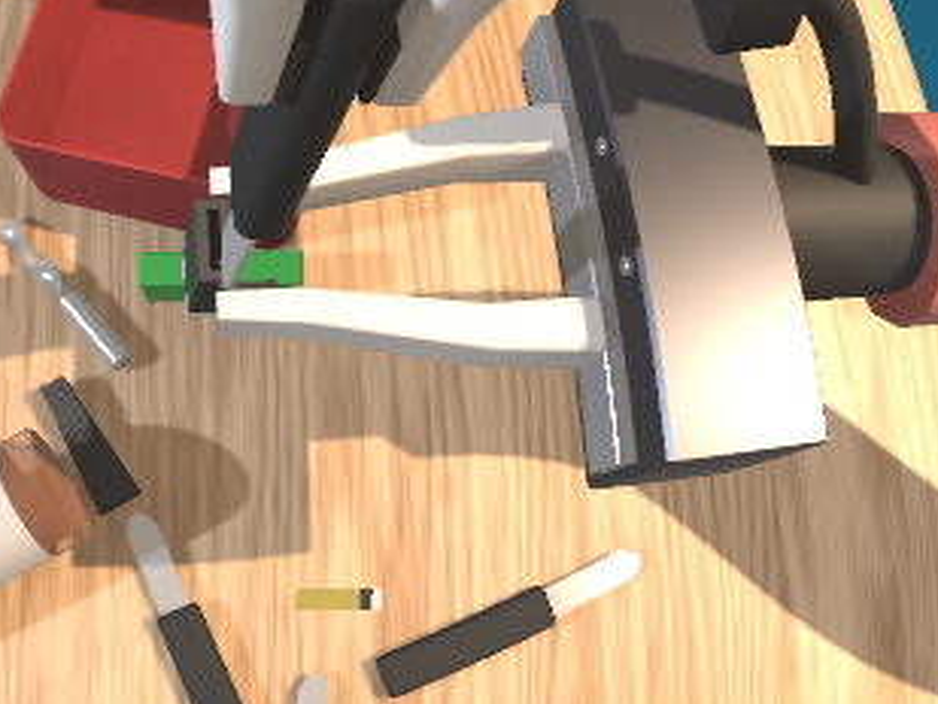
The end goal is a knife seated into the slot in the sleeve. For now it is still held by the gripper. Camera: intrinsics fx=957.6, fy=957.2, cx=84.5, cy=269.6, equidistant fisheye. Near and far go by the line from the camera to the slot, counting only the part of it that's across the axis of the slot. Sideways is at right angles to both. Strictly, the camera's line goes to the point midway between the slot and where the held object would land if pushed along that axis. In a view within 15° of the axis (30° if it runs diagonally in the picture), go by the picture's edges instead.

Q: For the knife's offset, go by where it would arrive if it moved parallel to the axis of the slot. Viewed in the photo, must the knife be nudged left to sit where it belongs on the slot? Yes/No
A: Yes

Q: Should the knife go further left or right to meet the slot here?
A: left

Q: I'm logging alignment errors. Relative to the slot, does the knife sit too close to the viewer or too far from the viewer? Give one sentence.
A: It sits too close to the viewer.

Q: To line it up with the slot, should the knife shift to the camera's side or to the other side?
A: the other side

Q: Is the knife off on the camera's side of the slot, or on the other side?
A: the camera's side
